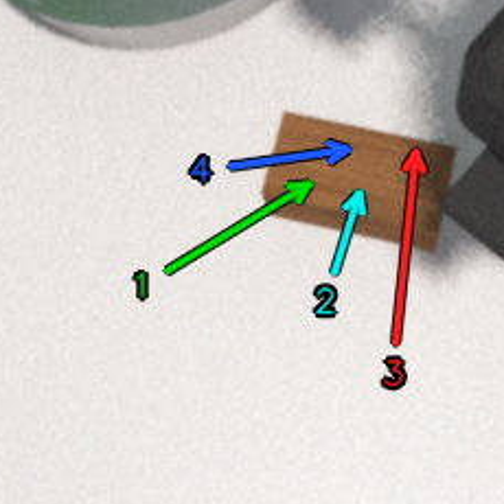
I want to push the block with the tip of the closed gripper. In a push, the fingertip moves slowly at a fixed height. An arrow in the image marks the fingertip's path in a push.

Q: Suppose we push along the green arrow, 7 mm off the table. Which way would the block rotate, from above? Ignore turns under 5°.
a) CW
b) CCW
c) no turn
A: a
